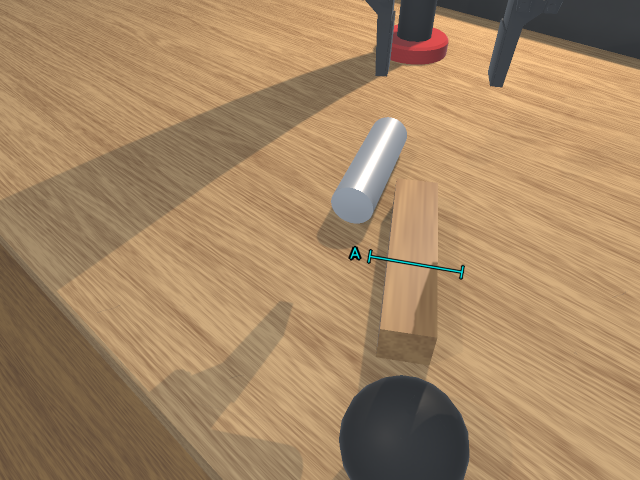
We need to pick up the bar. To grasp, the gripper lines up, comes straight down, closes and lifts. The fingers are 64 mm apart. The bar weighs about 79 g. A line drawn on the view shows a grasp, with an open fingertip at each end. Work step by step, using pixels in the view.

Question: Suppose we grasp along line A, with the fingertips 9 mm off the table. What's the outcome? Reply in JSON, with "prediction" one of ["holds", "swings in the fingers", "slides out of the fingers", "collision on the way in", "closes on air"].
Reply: Open fingertips: (369, 256) and (462, 272)
Way in: clear.
The fingers overlap it by 19 mm from their tips.
Width at the pads: 32 mm
Once gripped, the pads press on it head-on.
Weight: about 79 g
Center of mass: (410, 258), 1 mm horizontally from the middle of where it's gripped
The pads can hold that.
Answer: {"prediction": "holds"}
